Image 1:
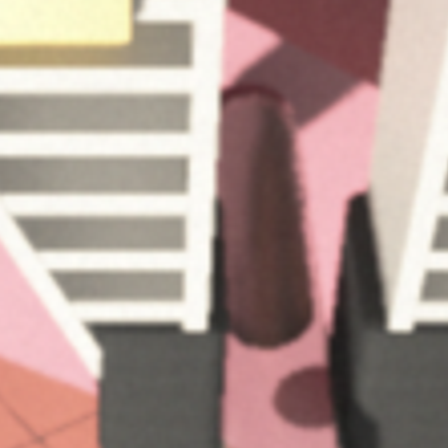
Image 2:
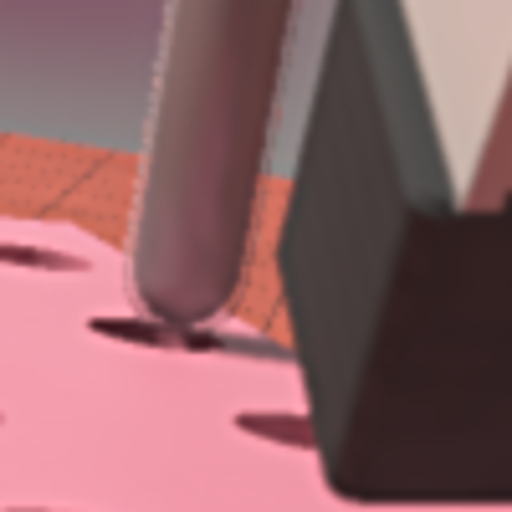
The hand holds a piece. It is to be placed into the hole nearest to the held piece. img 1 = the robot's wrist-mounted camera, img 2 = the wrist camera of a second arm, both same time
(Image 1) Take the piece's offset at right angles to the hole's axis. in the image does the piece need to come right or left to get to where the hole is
left

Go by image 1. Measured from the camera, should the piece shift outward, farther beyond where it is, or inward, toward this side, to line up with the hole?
Outward

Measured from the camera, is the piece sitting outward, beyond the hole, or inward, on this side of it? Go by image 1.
Inward
